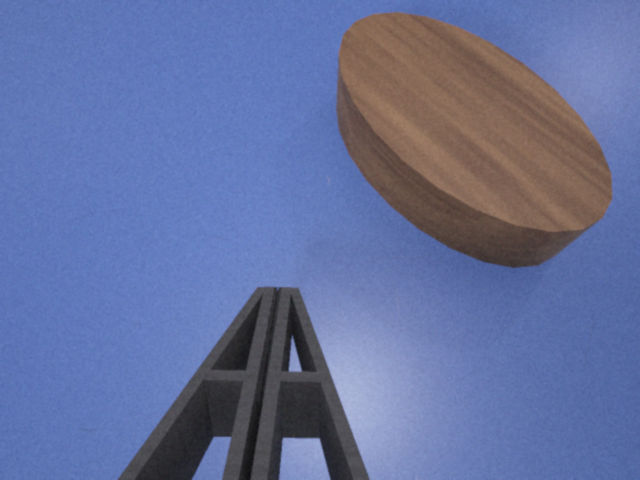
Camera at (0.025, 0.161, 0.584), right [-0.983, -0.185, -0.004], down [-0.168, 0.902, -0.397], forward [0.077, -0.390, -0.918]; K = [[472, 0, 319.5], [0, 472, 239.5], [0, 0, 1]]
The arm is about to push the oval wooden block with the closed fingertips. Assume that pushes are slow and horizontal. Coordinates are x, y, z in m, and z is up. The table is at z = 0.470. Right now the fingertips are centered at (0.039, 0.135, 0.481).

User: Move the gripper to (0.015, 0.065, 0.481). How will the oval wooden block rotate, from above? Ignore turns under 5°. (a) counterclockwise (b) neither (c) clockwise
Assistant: c
